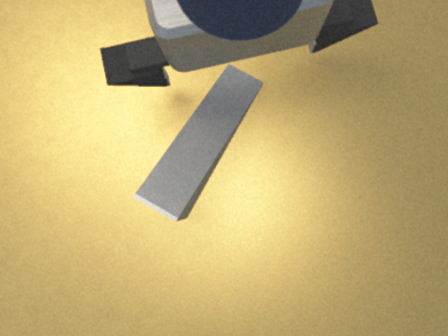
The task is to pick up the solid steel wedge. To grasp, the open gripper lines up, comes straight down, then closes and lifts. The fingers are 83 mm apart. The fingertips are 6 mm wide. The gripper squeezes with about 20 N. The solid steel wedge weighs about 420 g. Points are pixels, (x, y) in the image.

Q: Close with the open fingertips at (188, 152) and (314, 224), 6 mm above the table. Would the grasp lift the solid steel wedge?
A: No.
